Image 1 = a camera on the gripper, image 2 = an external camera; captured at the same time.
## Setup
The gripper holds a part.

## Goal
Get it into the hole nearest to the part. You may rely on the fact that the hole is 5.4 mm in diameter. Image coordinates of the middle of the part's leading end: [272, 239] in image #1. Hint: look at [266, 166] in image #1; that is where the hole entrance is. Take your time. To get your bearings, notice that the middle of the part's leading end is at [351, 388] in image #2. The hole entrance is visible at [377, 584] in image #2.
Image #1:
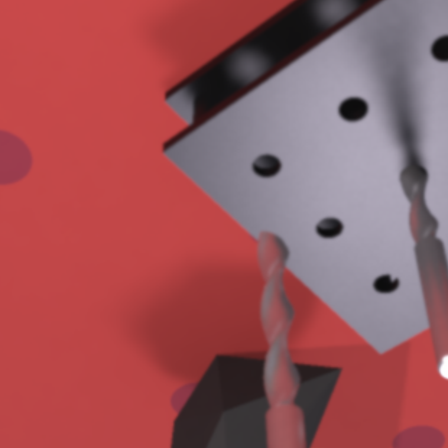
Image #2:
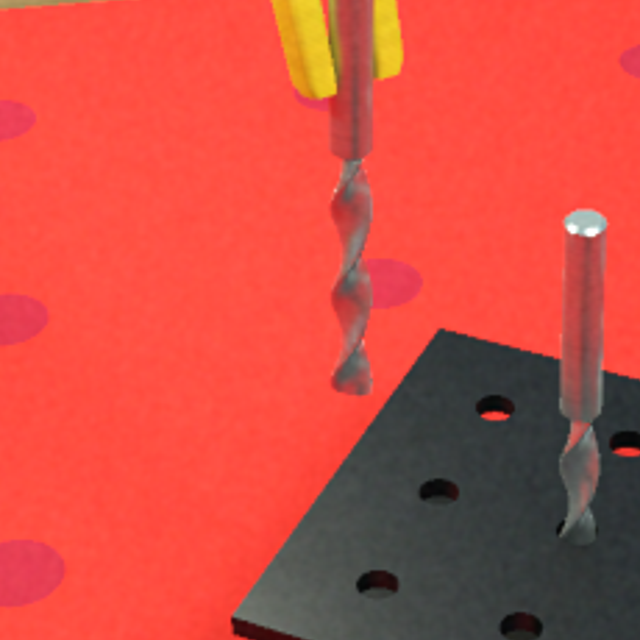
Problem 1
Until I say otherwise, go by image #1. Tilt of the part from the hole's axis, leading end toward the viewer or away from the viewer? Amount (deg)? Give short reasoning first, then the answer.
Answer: Leading end at [272, 239]
30 mm back along its center line: [282, 384]
If it were straight, that would be at [282, 378]
The difference has a component of 6.0 px away from the viewer
At about 4.69 px/mm, that's 6.0 / 4.69 = 1.3 mm
Its rear end leans asin(1.3 / 30) = 2° that way, so its leading end points toward the viewer
Answer: Toward, 2 deg
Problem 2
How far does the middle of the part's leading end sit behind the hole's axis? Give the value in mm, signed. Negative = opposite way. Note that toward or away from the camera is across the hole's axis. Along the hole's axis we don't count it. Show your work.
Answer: Image #1: leading end at [272, 239], hole at [266, 166]
Image #2: leading end at [351, 388], hole at [377, 584]
Let g be the gap along the axis, d the offset away from image #1's camera, and s the offset to the right in image #1
s ≈ 0.1 mm
In image #1 it looks 11.7 mm out along the axis: 0.61 g + 0.79 d = 11.7
In image #2 it looks 23.2 mm out along the axis: 0.75 g - 0.58 d + 0.33 s = 23.2
Solving: g = 26.5 mm, d = -5.7 mm
Answer: -5.7
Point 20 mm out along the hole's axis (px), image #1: [271, 239]
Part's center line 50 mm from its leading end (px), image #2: [351, 41]
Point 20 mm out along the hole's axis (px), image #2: [375, 458]
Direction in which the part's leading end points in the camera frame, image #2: [0.00, 0.85, 0.53]
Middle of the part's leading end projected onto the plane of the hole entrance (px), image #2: [355, 557]
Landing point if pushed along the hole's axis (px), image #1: [265, 140]
